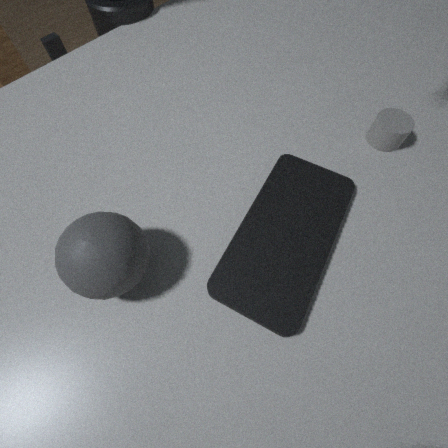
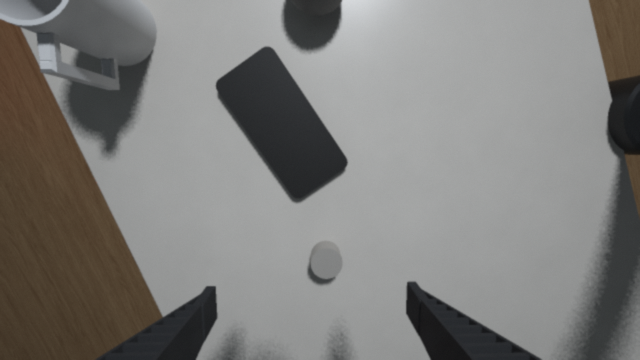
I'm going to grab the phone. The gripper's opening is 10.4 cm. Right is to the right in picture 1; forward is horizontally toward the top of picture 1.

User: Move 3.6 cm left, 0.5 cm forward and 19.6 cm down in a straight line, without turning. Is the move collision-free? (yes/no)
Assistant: no
